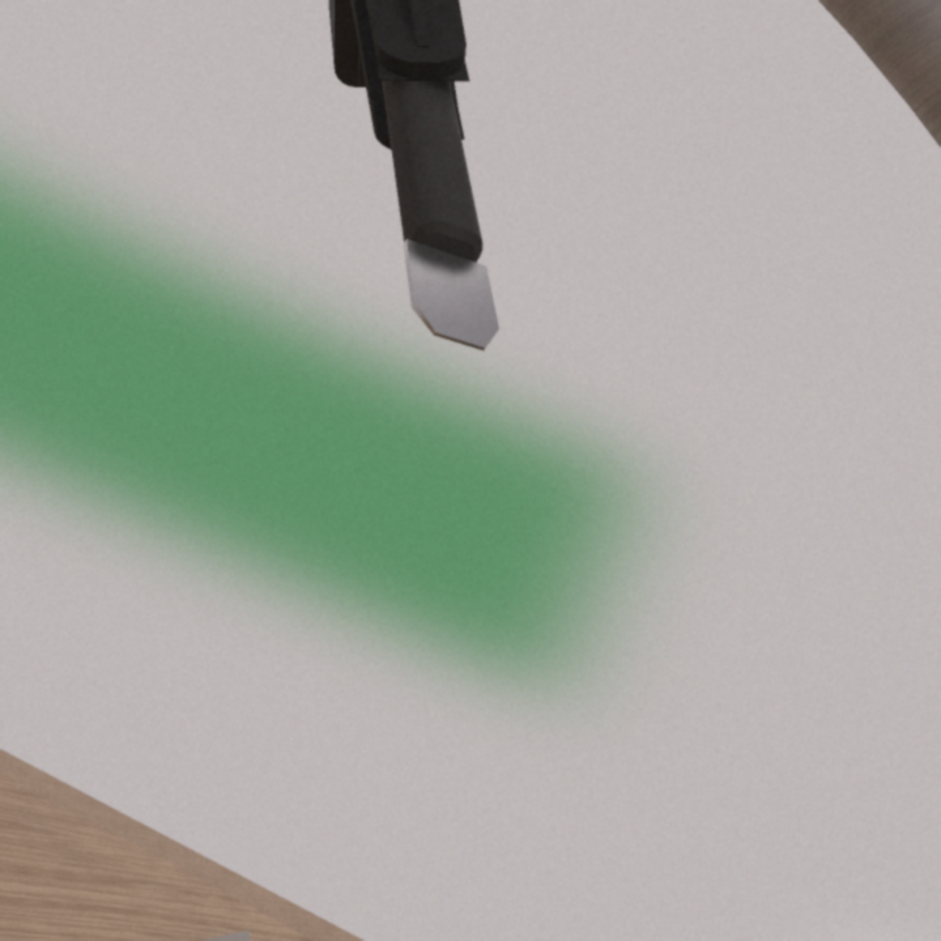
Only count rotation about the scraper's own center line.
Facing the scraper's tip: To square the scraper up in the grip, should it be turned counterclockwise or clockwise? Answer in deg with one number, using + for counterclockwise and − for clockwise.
21

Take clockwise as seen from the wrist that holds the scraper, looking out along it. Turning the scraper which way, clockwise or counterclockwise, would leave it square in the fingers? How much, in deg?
Clockwise, 21 degrees

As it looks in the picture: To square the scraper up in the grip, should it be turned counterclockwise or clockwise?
Counterclockwise

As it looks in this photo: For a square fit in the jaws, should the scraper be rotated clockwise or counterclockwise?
Counterclockwise
